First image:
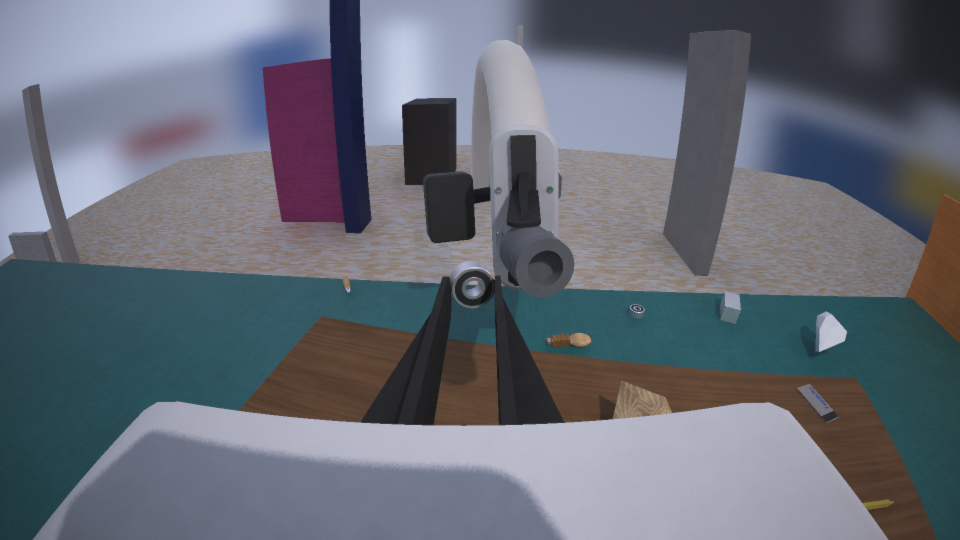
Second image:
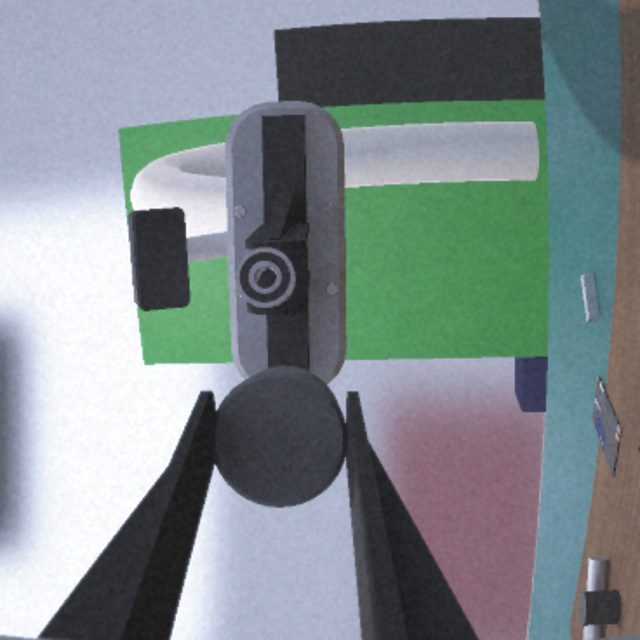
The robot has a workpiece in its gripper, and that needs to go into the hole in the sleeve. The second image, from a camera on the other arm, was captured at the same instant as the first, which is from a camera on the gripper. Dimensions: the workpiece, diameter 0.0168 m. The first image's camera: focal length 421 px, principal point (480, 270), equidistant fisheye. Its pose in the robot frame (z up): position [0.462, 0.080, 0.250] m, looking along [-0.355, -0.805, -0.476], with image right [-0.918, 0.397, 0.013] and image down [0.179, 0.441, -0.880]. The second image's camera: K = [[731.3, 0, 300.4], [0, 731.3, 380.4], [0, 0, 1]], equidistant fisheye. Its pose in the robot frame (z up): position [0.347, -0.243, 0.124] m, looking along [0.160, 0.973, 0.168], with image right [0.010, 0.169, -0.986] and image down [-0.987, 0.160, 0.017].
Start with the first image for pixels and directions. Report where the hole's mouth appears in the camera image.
(545, 268)
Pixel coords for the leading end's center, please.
(470, 281)
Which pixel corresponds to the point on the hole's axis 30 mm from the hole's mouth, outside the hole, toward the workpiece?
(570, 293)
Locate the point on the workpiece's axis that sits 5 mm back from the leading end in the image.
(472, 286)
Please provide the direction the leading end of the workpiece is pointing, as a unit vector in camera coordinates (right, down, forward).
[-0.19, -0.33, 0.93]
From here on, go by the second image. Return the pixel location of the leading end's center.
(264, 277)
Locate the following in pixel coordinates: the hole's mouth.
(284, 423)
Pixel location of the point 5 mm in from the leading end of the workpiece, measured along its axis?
(265, 278)
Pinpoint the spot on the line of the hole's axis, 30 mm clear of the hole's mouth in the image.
(288, 411)
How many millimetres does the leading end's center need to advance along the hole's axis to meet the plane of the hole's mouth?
21.2 mm
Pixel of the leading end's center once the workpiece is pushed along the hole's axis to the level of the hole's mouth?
(259, 269)
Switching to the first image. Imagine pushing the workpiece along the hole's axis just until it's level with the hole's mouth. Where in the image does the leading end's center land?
(462, 264)
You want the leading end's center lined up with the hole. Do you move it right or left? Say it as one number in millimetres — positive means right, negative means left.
38.8
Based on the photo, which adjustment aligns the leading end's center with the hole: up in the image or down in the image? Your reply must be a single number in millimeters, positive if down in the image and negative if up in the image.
4.6
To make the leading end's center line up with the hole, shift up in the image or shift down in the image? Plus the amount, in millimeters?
Down, 4.6 mm
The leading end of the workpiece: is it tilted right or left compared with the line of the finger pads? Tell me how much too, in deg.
Left, 11.7°
